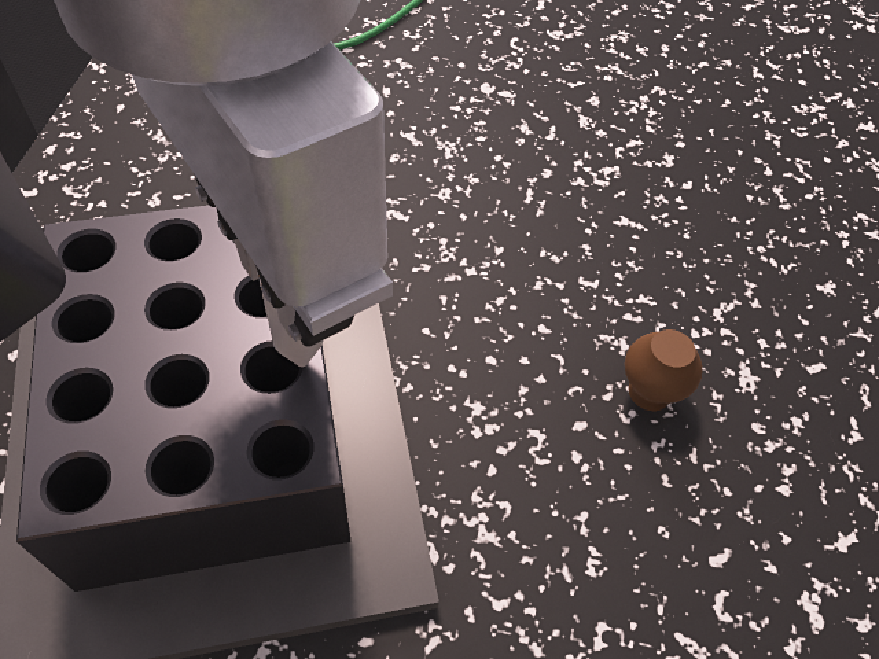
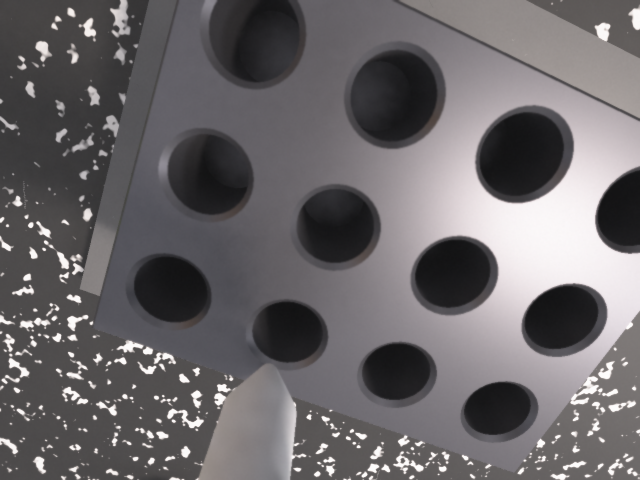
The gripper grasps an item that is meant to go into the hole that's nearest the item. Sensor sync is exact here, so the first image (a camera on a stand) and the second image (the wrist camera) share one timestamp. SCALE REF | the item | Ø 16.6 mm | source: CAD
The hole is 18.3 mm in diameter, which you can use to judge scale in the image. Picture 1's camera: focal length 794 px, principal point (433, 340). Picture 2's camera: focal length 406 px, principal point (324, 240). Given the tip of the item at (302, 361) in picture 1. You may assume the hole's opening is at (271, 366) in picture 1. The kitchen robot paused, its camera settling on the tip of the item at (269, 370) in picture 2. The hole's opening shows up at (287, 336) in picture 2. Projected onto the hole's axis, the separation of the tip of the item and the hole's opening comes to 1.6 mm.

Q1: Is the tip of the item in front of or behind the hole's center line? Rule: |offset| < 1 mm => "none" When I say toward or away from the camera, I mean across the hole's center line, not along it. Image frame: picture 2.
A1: behind

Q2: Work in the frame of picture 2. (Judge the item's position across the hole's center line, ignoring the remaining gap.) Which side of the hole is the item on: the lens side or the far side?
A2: the far side

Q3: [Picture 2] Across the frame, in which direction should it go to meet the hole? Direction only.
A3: right

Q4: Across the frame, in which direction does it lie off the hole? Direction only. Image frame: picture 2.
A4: left

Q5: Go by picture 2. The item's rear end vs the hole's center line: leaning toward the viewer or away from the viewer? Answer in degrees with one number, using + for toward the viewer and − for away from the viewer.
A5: -1

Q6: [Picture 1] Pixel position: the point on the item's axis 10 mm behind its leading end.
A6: (299, 345)

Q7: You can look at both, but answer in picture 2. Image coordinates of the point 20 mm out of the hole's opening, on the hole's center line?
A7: (278, 389)

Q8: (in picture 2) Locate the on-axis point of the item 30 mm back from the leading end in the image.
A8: (246, 471)

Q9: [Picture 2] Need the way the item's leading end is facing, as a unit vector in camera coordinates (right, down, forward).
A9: [0.01, -0.34, 0.94]

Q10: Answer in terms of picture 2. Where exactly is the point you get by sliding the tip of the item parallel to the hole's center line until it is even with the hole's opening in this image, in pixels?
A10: (269, 366)

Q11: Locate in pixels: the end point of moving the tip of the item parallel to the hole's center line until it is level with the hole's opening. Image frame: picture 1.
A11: (302, 364)
